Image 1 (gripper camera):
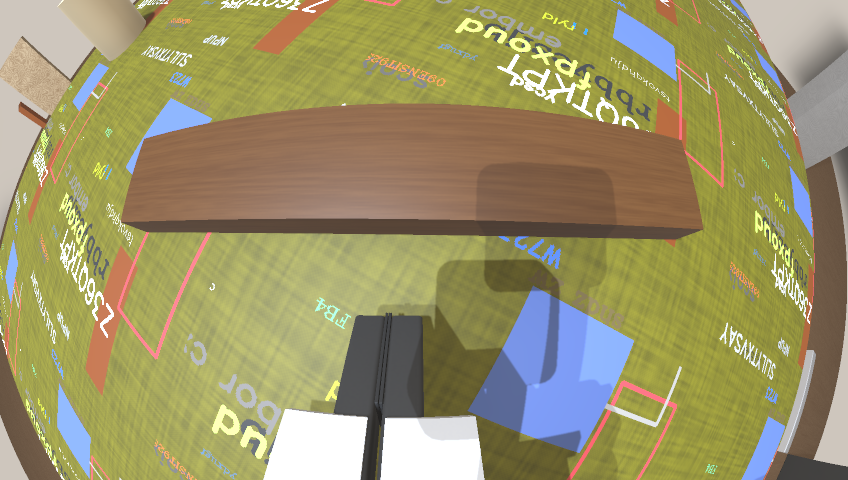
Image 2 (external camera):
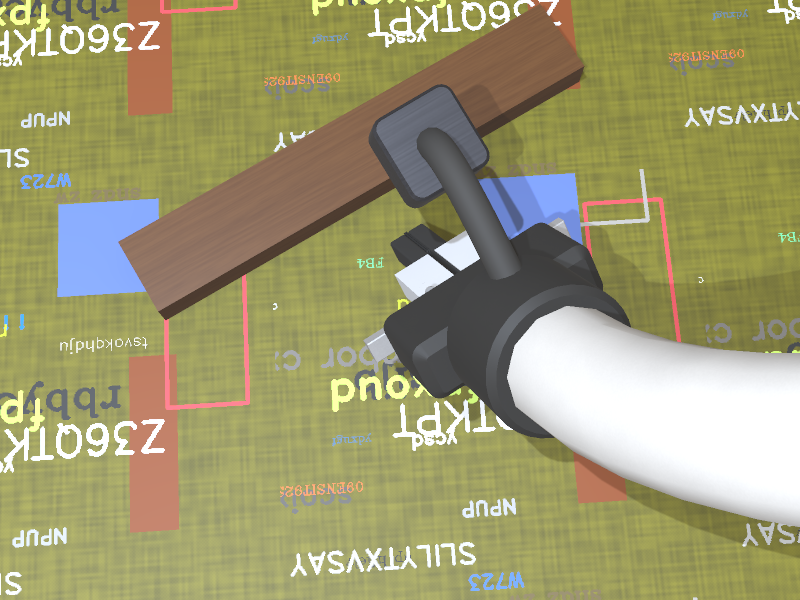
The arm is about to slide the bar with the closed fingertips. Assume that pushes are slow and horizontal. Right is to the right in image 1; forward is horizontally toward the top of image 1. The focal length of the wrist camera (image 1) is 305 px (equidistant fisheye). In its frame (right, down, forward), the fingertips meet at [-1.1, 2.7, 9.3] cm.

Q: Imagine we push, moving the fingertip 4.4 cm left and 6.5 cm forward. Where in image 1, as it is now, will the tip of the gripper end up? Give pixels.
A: [284, 146]

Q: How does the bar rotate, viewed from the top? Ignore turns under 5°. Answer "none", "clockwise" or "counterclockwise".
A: clockwise

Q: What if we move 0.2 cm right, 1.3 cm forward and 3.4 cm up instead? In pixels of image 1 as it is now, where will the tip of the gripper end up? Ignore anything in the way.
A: [383, 274]

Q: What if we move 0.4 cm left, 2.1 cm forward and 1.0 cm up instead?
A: [373, 257]

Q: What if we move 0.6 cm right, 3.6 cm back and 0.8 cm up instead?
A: [407, 443]

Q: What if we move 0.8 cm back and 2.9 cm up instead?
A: [376, 368]
